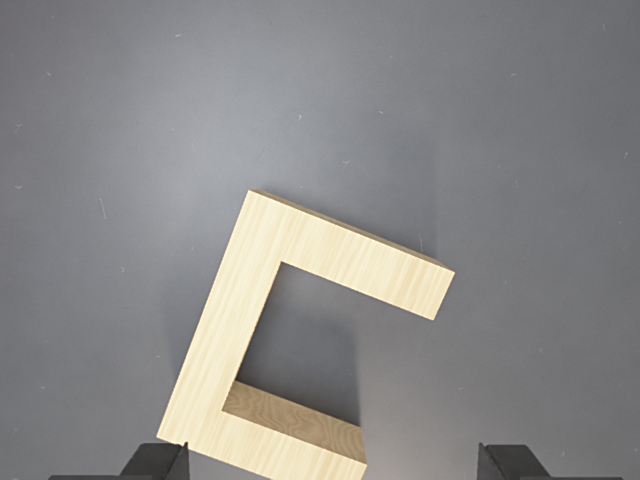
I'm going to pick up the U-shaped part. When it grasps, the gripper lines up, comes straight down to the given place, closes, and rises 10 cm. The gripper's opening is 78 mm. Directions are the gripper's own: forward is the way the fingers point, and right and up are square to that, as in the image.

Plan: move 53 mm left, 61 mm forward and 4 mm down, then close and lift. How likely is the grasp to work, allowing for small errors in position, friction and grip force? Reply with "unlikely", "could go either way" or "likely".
unlikely

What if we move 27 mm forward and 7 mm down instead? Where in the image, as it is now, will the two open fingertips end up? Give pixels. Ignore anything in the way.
(215, 435) and (445, 436)

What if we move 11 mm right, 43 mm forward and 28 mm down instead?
(256, 461) and (460, 461)

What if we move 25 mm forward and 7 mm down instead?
(214, 437) and (447, 438)

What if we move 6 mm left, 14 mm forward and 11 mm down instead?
(187, 472) and (440, 473)

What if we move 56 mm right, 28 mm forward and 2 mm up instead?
(380, 407) and (611, 408)
